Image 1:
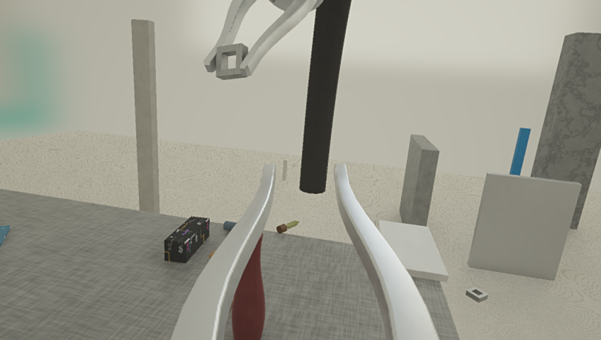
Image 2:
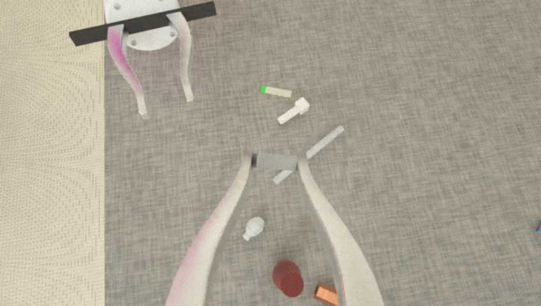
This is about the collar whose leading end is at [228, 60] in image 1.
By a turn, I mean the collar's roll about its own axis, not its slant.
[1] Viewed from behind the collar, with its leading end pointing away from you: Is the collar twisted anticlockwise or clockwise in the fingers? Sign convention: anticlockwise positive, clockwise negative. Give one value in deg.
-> -9
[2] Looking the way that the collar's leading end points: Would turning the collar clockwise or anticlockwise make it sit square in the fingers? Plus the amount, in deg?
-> 9 deg anticlockwise
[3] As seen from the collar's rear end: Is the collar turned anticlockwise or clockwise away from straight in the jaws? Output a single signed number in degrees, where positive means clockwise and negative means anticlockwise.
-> 9
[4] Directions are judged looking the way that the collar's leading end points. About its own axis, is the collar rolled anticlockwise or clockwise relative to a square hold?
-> Clockwise
